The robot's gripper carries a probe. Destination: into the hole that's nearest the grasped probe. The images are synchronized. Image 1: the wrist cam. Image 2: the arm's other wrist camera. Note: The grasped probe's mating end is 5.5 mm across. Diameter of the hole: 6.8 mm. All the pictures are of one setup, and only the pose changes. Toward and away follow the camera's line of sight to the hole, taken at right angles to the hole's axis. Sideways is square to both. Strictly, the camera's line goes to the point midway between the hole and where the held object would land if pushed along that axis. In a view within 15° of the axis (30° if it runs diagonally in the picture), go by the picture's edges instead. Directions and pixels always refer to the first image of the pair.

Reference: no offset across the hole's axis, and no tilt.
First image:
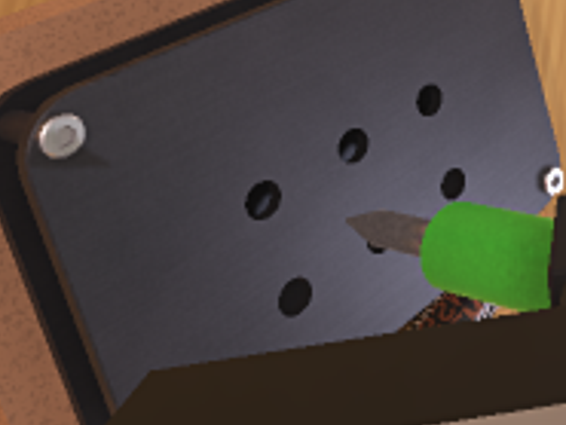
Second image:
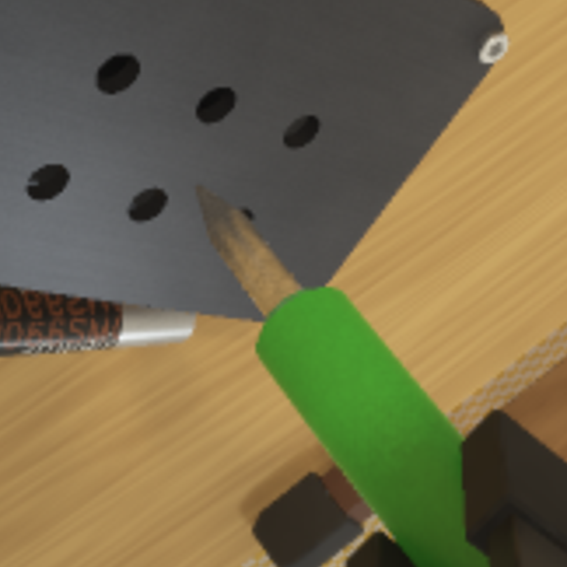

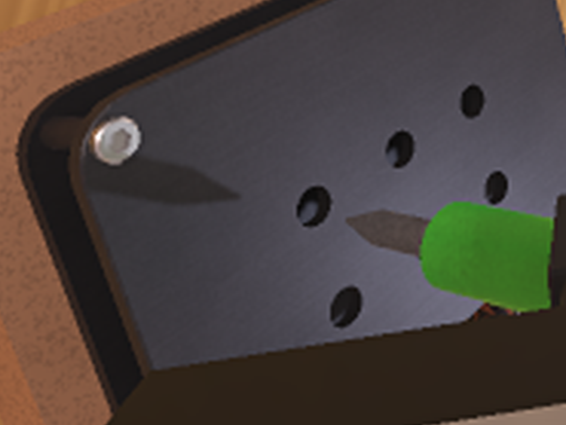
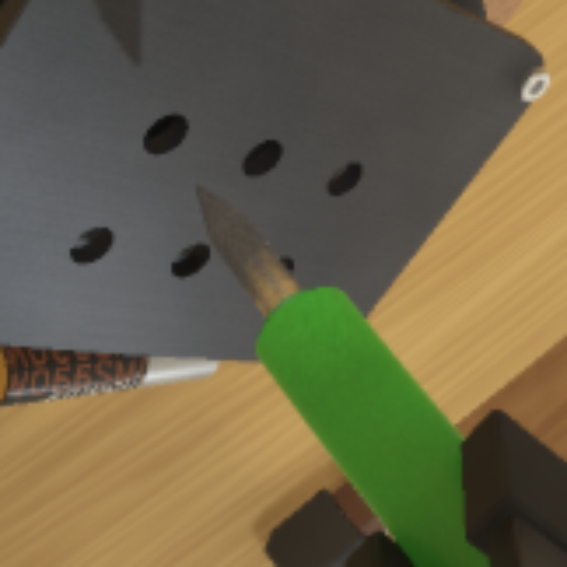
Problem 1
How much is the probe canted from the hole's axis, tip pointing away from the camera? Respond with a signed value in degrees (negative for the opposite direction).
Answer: 1.6
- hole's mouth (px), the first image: (314, 206)

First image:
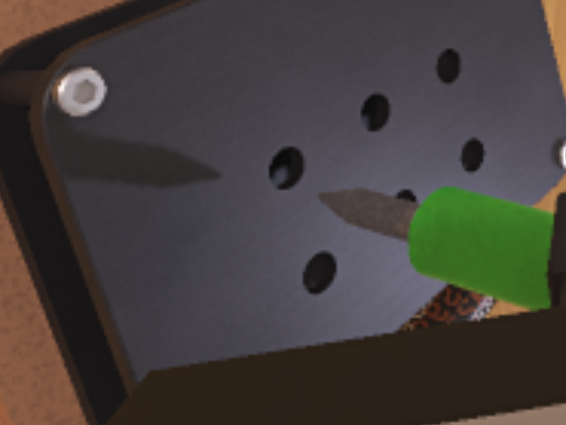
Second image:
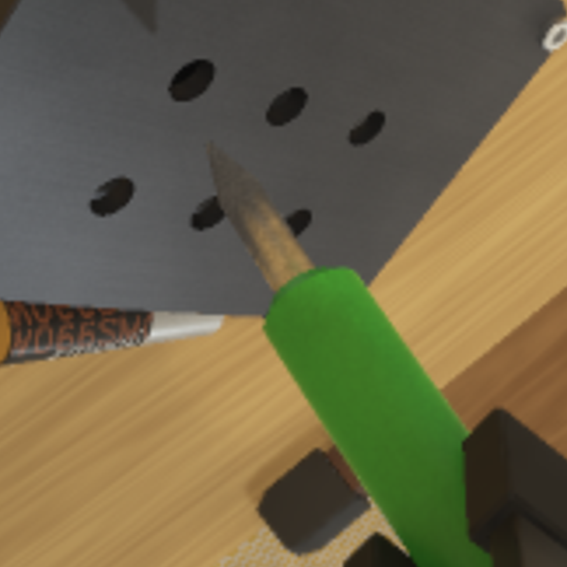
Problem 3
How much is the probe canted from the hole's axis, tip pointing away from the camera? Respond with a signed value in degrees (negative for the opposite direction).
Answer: -3.0
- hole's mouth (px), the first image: (287, 168)

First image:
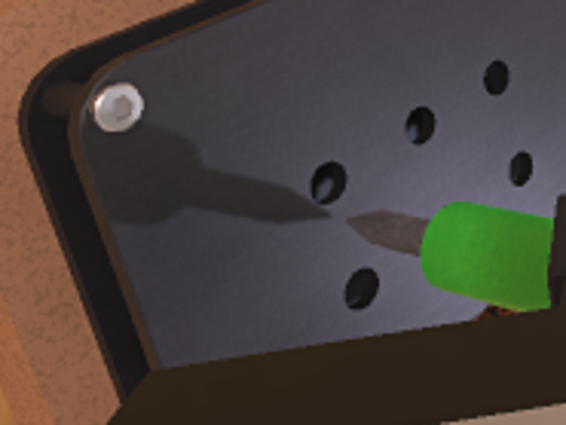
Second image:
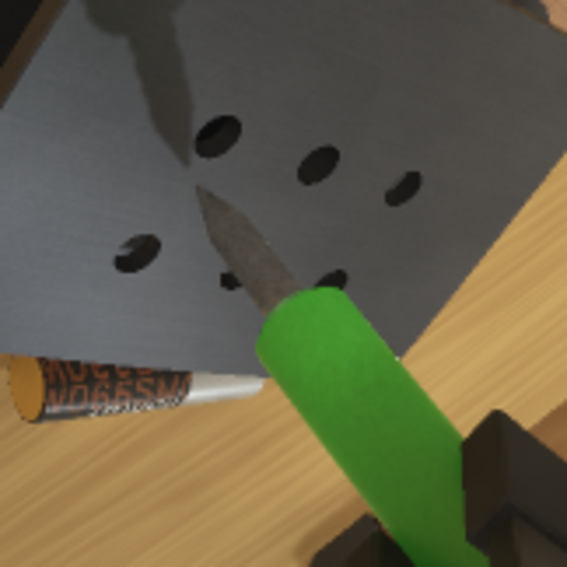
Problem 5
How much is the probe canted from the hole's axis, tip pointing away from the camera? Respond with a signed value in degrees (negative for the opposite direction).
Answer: 0.0
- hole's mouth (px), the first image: (328, 182)

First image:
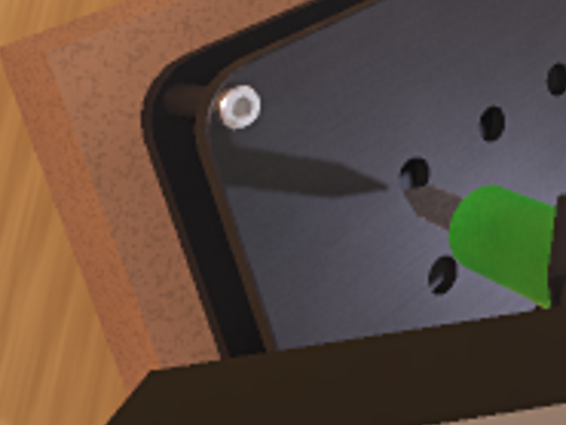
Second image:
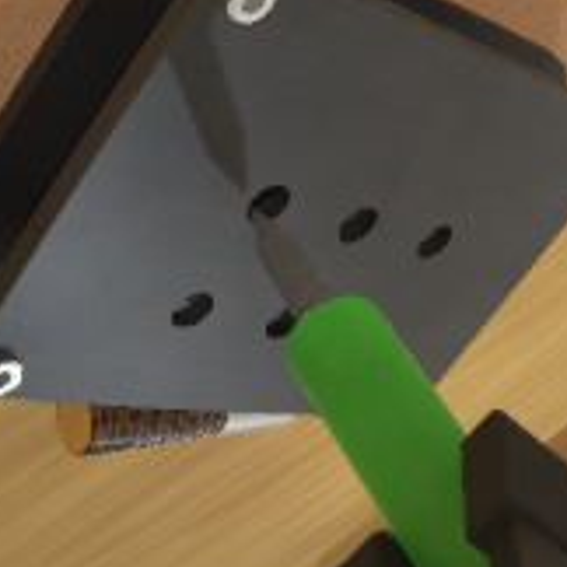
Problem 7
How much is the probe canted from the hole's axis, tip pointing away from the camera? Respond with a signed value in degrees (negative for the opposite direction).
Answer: 9.9
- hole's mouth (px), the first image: (414, 176)

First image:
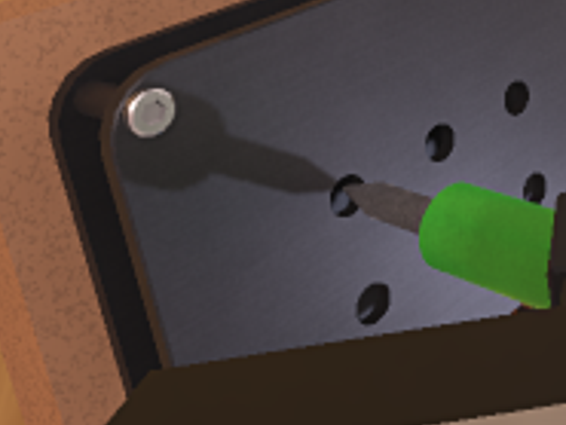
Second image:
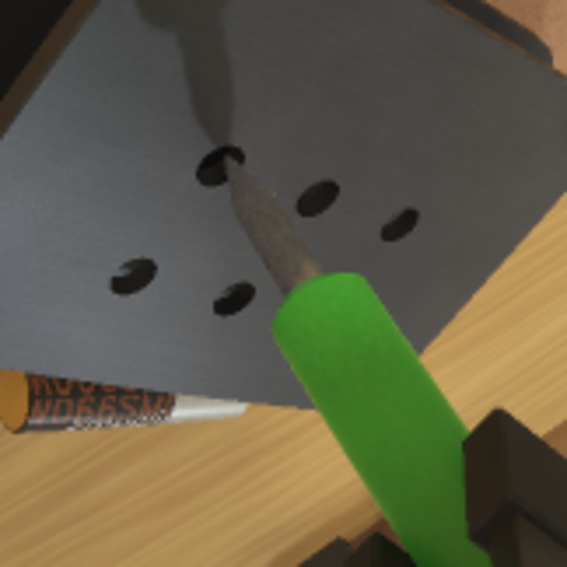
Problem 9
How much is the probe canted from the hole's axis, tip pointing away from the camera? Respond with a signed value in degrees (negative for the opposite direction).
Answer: -2.0
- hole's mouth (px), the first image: (348, 195)
